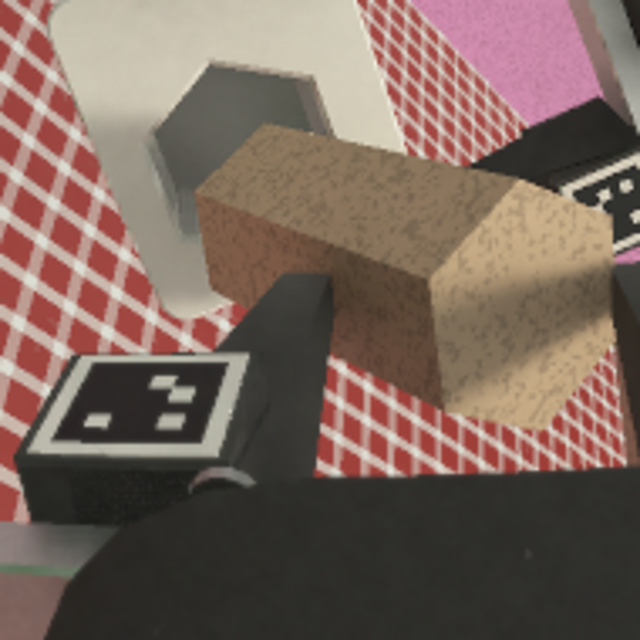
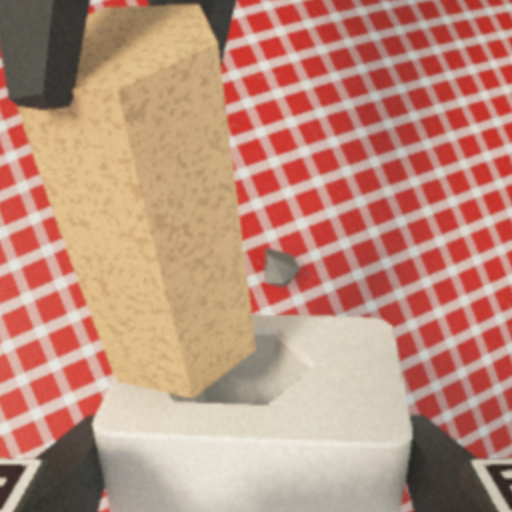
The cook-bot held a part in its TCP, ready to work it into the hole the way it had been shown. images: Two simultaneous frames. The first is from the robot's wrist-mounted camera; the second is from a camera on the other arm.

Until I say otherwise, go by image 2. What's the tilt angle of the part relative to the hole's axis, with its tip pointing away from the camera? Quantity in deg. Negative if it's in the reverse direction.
20.3
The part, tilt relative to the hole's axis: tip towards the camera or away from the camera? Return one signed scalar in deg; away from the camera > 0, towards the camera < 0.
20.3
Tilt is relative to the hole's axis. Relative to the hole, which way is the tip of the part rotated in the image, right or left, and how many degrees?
Right, 5.7 degrees
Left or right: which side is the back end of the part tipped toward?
Left
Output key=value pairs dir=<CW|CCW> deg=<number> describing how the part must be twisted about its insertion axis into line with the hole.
dir=CCW deg=13.2
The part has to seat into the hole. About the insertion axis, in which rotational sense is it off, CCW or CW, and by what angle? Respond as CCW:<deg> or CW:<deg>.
CW:13.2
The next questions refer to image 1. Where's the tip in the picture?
(278, 219)
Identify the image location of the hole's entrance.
(245, 158)
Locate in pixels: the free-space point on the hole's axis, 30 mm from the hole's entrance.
(267, 211)
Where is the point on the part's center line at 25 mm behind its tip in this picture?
(361, 249)
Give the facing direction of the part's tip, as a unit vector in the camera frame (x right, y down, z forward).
[-0.63, -0.13, 0.77]
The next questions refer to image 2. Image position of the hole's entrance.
(229, 362)
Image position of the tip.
(180, 335)
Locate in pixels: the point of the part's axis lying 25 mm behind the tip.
(156, 240)
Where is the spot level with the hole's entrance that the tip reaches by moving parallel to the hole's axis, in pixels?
(182, 364)
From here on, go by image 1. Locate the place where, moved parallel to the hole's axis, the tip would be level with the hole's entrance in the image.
(273, 208)
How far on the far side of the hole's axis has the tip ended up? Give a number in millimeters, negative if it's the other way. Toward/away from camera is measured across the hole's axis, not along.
10
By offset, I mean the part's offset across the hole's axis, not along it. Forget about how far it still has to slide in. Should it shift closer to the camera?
Yes
